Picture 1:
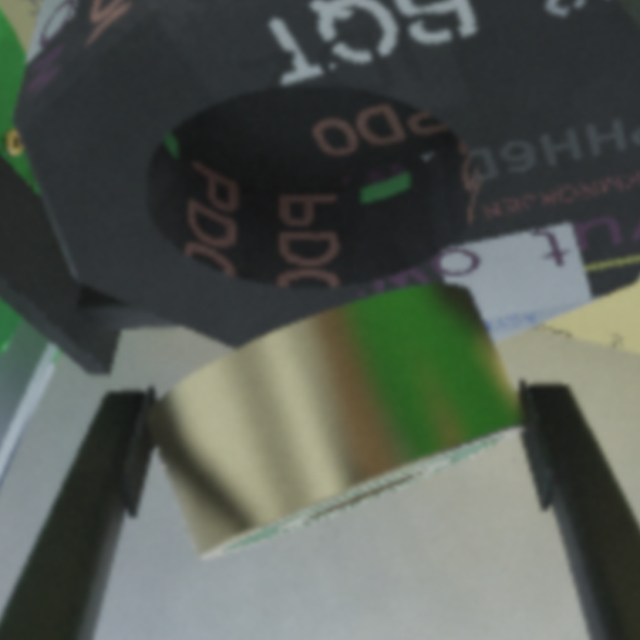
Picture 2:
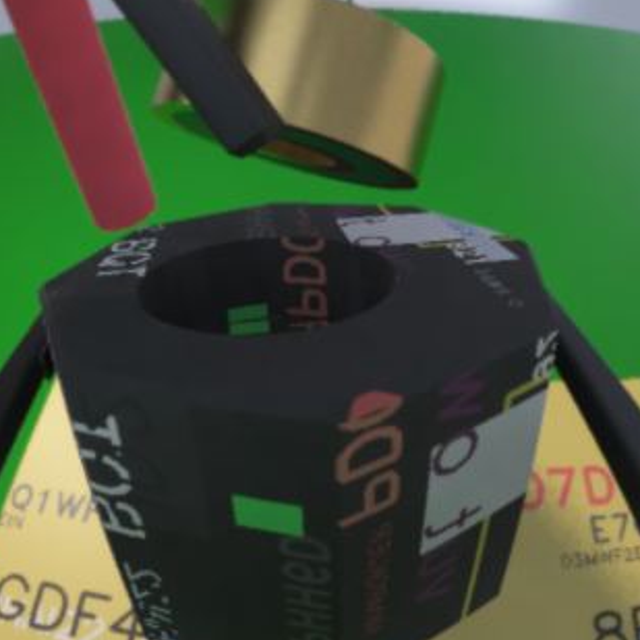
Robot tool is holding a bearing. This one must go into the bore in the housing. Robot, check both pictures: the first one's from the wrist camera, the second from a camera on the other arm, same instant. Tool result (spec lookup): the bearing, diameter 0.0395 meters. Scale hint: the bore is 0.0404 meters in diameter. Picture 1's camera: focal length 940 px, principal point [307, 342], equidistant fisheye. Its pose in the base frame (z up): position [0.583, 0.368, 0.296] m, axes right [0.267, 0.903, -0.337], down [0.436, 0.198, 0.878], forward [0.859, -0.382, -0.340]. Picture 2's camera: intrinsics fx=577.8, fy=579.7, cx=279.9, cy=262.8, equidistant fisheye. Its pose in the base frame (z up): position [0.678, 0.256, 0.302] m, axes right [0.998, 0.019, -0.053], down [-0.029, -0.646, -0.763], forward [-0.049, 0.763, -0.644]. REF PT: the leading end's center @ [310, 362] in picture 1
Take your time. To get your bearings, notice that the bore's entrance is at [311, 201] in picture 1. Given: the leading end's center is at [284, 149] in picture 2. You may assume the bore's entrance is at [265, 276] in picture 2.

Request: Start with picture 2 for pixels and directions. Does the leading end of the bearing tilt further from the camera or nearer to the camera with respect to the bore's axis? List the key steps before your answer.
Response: If it were straight, the bearing would be seen about 82° from end-on
It's seen about 98° from end-on
Its back end leans 98 - 82 = 16° further from the camera, so its leading end points nearer to the camera
Final answer: Nearer

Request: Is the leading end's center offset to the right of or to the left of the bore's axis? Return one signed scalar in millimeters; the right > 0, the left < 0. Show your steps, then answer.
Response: Leading end at [284, 149], bore at [265, 276]
Gap along the axis ≈ 19.5 mm
Pushed straight in, it lands at [291, 277]
Its miss has a component of 25.2 px to the right
Scale that way ≈ 6.51 px/mm
Offset = 25.2 / 6.51 = 3.9 mm
Final answer: 3.9
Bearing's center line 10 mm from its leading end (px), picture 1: [344, 444]
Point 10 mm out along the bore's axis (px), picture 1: [311, 271]
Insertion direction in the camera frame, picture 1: [0.00, -0.88, 0.47]
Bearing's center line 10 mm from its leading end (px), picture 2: [302, 85]
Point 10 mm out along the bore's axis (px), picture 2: [261, 213]
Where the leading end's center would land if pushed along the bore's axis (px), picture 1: [311, 220]
